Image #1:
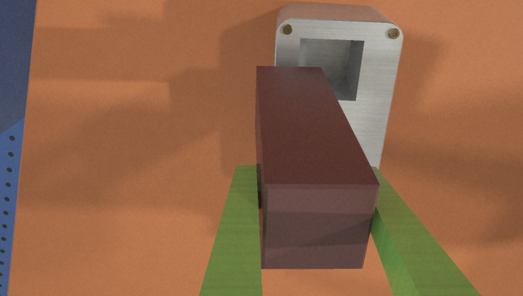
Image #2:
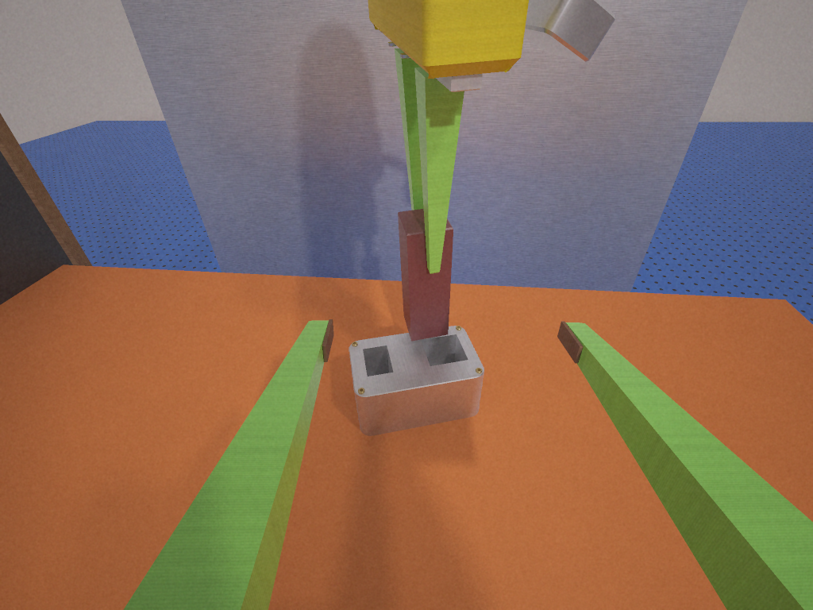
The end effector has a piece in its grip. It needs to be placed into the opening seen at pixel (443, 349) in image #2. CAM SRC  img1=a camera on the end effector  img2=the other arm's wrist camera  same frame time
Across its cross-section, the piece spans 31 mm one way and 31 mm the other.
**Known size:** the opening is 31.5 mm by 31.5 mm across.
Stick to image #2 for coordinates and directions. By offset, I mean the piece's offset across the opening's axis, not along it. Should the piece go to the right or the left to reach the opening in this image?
The right
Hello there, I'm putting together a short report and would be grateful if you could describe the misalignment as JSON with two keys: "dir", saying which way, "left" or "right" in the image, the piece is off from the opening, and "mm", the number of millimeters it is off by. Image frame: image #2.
{"dir": "left", "mm": 16}
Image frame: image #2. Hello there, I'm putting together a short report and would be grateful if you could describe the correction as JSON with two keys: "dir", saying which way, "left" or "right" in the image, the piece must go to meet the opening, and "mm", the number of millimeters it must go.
{"dir": "right", "mm": 16}
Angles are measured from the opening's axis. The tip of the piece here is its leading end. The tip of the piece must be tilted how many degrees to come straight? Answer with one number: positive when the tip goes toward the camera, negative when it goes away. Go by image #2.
+5°
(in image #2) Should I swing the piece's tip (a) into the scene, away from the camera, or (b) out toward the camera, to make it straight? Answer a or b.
b
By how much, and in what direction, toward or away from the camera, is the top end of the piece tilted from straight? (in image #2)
5° toward the camera
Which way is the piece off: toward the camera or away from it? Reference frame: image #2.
Away from the camera, 17 mm.
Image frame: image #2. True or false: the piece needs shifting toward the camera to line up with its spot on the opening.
True
